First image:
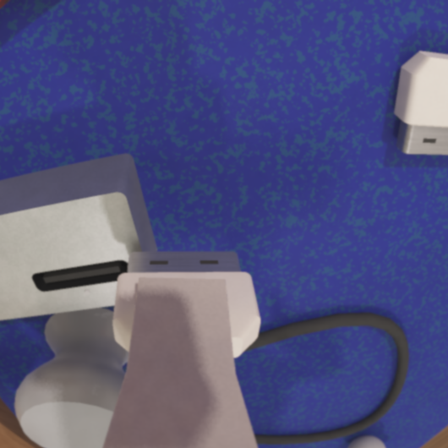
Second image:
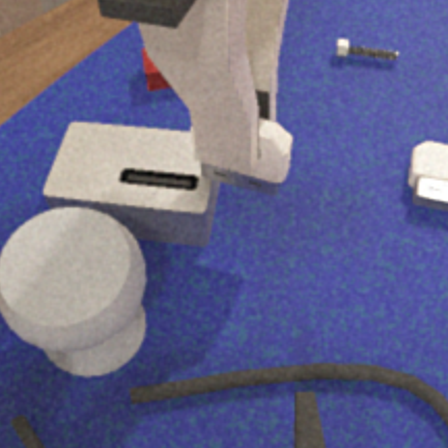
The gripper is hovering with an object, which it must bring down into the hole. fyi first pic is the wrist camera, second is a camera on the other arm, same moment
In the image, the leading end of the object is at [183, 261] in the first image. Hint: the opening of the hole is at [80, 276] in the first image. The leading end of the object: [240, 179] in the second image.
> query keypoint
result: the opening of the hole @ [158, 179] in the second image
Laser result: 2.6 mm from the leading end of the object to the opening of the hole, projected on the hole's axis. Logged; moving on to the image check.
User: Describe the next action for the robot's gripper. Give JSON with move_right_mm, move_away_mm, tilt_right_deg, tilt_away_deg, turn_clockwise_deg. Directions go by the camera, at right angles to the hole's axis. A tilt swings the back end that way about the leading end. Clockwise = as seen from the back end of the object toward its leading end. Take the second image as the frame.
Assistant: {"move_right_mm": -33.7, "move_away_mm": 6.1, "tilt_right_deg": 0, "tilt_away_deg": 1, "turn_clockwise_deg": -11}
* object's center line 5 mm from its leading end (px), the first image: [183, 271]
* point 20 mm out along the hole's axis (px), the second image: [153, 147]
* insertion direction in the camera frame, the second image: [-0.04, 0.62, 0.78]
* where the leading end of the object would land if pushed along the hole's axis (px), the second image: [240, 183]
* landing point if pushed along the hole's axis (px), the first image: [183, 255]
